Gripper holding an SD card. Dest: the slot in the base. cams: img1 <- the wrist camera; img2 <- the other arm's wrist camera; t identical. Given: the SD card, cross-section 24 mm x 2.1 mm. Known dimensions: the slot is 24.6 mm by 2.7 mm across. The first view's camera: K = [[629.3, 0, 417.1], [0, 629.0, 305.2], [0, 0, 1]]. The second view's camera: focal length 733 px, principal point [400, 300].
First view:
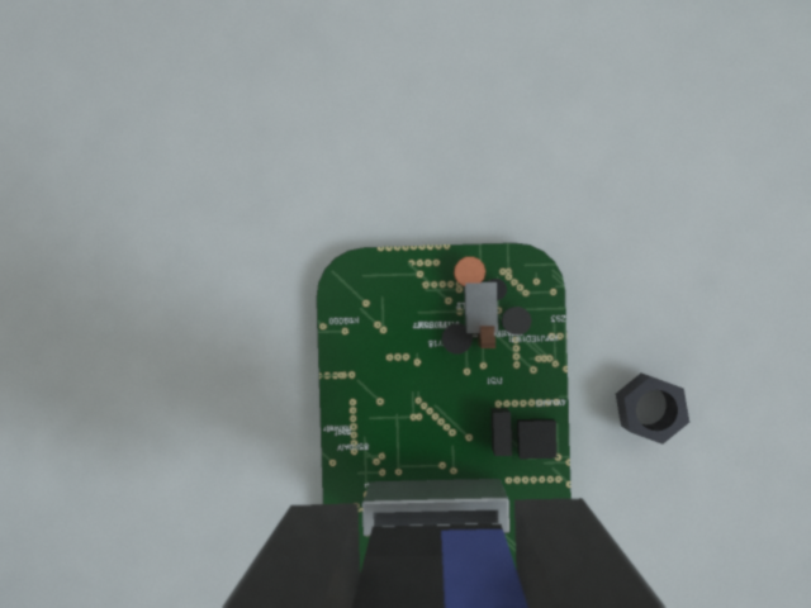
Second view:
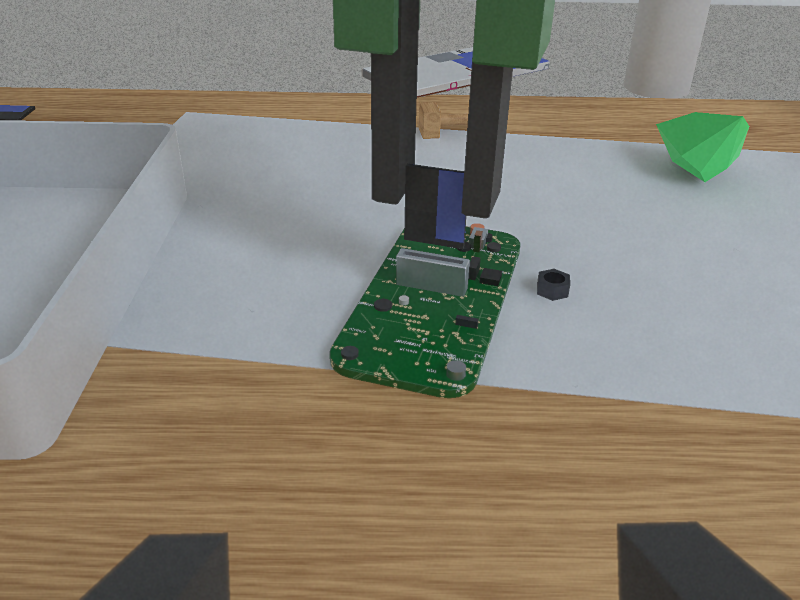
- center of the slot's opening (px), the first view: [435, 517]
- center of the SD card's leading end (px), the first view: [436, 530]
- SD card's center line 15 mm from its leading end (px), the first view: [437, 564]
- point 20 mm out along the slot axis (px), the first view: [437, 560]
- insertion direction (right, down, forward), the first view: [0.02, -0.01, 1.00]
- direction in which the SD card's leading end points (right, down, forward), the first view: [0.02, -0.01, 1.00]
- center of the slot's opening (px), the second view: [433, 257]
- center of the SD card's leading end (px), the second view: [433, 243]
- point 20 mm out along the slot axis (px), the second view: [435, 212]
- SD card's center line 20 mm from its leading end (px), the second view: [436, 197]
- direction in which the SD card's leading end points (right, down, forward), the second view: [-0.02, 0.82, 0.57]
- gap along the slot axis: 6.5 mm
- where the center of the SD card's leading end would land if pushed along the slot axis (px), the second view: [433, 257]
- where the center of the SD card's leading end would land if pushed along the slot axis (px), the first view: [436, 518]
